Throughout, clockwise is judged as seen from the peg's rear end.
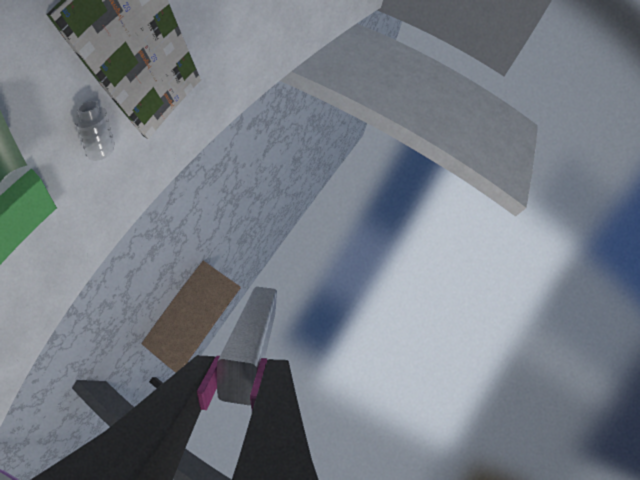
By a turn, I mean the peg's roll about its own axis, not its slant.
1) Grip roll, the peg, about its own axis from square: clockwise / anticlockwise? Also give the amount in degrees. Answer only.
clockwise, 7°
